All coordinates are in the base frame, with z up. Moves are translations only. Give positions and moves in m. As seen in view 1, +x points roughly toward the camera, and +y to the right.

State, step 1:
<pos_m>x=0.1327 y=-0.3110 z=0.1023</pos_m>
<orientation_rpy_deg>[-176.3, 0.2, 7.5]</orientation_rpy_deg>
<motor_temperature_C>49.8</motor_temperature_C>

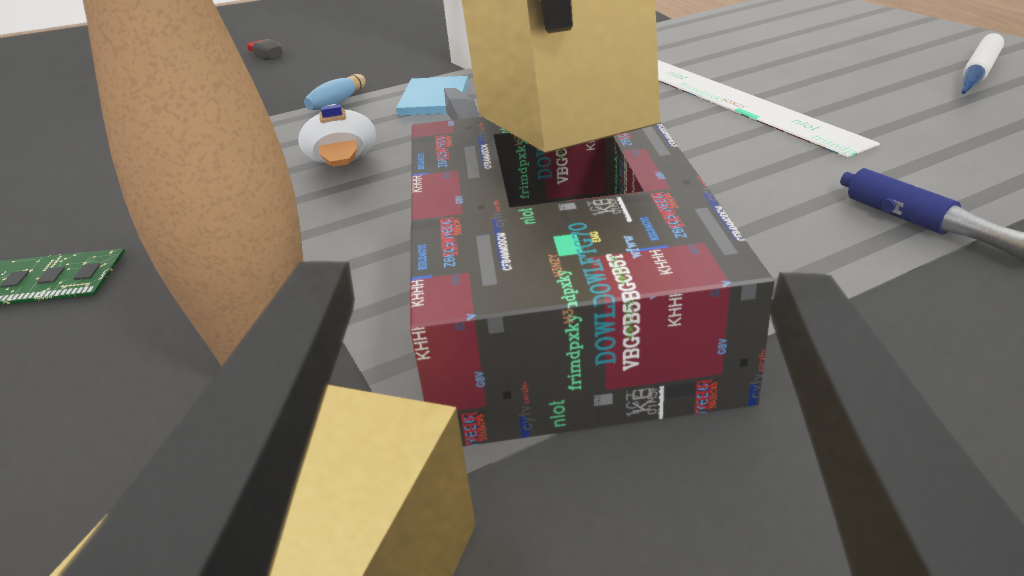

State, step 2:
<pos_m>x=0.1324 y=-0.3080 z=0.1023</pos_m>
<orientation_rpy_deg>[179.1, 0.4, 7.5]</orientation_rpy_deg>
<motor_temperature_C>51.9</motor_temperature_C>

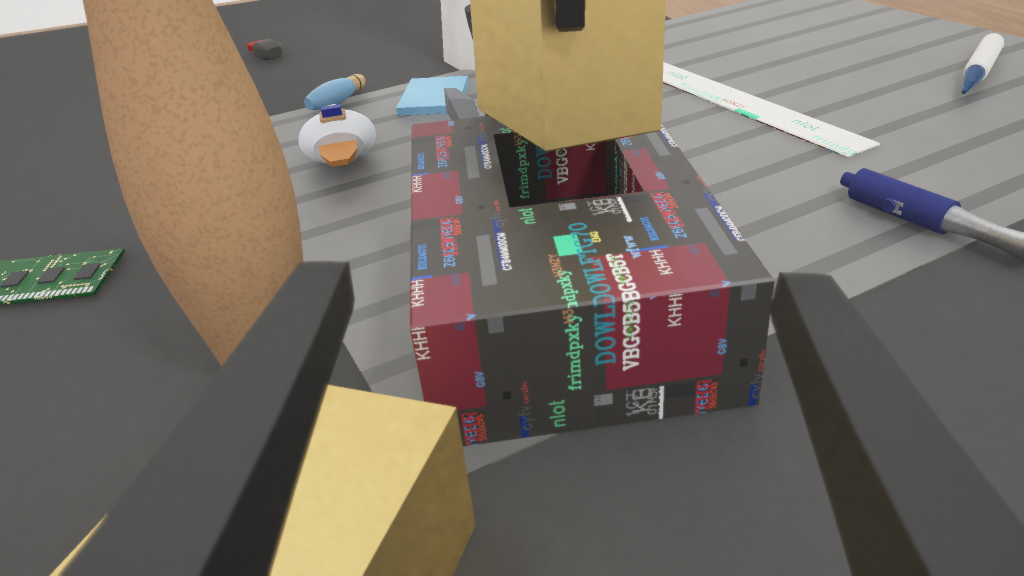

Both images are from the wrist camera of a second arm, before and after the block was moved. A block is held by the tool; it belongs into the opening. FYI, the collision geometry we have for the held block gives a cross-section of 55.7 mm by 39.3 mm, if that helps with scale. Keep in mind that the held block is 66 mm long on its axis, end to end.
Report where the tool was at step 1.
x=0.1327 y=-0.3110 z=0.1023
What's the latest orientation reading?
[179.1, 0.4, 7.5]
